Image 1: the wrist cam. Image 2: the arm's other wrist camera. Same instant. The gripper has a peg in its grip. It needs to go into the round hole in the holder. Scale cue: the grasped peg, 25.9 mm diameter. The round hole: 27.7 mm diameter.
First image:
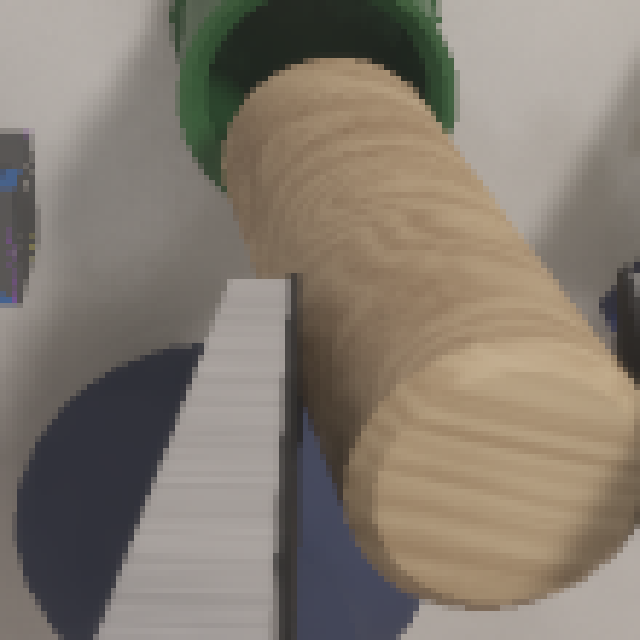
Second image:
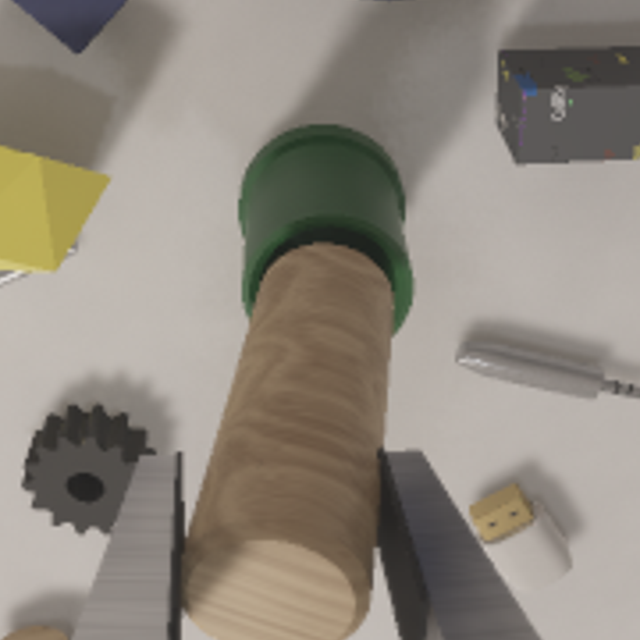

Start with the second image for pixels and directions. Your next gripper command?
Swing the peg's tail end 6 deg right, pivoting on its tip. Move the peg 4.0 mm away from the camera. Then guide it straight in.
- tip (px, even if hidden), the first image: (328, 154)
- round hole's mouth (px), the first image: (318, 99)
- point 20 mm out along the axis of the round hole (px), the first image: (326, 150)
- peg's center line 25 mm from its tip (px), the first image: (366, 226)
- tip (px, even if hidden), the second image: (326, 298)
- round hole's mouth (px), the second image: (328, 291)
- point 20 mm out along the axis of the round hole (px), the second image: (331, 341)
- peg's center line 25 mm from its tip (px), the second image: (314, 365)
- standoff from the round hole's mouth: 10.2 mm
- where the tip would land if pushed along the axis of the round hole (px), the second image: (324, 274)
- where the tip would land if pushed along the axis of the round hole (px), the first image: (324, 128)

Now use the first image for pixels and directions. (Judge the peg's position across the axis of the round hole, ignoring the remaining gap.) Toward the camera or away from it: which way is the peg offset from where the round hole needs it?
Away
